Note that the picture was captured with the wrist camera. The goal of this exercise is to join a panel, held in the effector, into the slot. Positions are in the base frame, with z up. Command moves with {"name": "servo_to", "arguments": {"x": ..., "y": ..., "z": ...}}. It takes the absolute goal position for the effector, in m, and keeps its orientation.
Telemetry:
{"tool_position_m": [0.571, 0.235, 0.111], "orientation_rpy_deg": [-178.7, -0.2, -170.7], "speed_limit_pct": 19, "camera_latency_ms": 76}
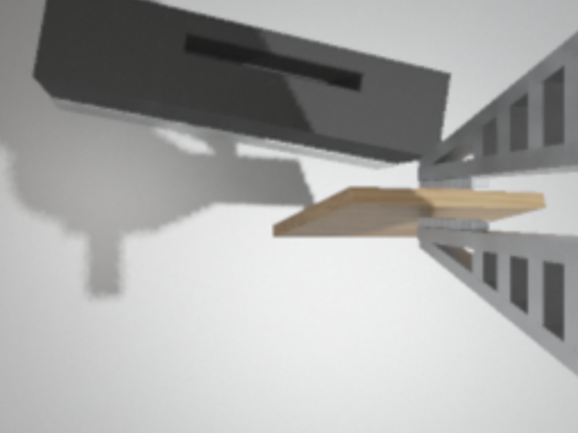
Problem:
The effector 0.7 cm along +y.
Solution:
{"name": "servo_to", "arguments": {"x": 0.571, "y": 0.242, "z": 0.111}}
